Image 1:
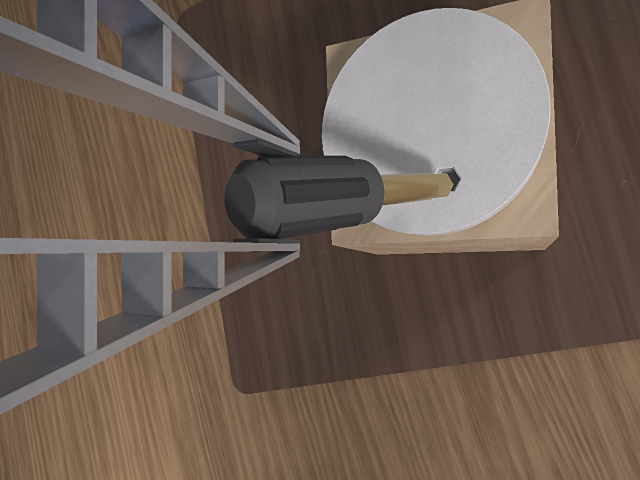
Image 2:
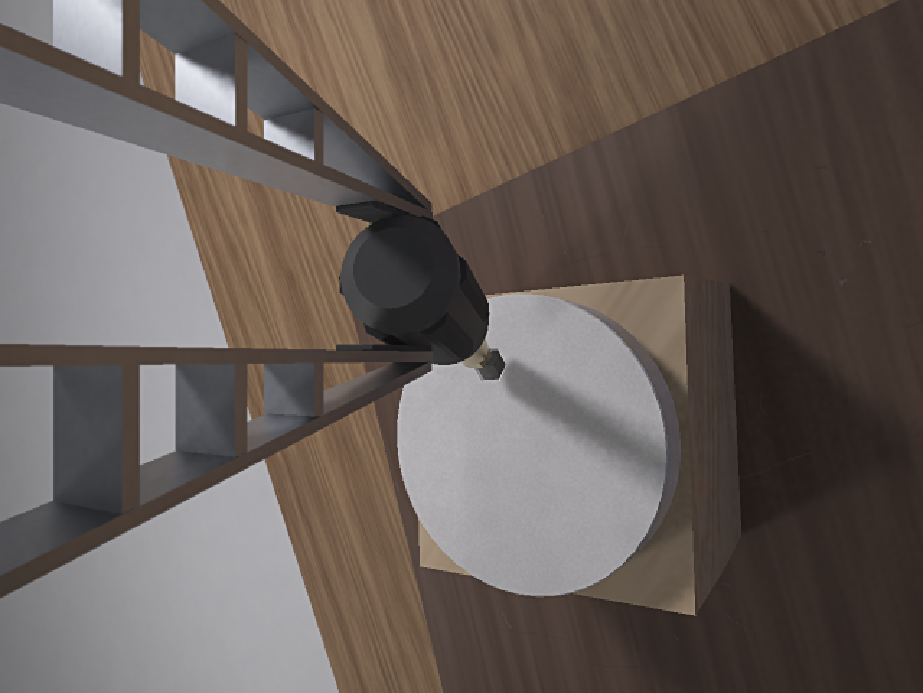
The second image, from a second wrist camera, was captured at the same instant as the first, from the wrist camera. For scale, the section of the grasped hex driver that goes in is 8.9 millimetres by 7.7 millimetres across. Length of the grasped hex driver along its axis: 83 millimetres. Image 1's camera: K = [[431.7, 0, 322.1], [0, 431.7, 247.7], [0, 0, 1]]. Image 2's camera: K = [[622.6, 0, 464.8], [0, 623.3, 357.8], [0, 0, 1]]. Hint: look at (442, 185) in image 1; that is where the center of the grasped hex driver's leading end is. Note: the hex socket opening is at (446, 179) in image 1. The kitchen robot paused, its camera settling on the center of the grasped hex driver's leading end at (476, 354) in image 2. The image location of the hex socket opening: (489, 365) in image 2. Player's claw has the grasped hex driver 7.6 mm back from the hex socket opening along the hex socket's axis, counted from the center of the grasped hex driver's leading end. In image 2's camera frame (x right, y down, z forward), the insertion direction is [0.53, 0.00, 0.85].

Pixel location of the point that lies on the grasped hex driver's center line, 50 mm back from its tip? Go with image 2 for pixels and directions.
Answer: (439, 315)
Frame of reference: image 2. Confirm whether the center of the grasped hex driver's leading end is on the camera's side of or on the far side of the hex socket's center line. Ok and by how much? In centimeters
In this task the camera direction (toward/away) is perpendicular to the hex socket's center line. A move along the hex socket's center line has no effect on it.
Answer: 0.0 cm
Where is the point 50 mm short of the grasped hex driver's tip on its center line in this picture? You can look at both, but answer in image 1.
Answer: (343, 193)
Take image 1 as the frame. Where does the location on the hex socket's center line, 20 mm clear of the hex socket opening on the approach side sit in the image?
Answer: (437, 170)
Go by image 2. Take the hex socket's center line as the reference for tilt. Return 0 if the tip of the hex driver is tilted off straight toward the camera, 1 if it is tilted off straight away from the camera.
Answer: 1
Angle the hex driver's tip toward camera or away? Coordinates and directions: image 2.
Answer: toward
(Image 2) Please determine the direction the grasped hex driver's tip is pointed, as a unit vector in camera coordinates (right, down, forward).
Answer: [0.16, 0.14, 0.98]
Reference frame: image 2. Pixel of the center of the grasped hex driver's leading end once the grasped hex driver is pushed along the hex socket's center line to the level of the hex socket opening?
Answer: (490, 354)
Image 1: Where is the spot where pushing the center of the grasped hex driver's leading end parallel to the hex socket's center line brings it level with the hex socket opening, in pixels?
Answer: (445, 188)
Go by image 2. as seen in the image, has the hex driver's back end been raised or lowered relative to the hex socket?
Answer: it's been raised.
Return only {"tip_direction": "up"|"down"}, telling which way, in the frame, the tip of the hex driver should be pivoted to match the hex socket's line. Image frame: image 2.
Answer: {"tip_direction": "up"}
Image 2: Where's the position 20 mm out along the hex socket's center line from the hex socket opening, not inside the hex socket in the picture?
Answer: (450, 366)
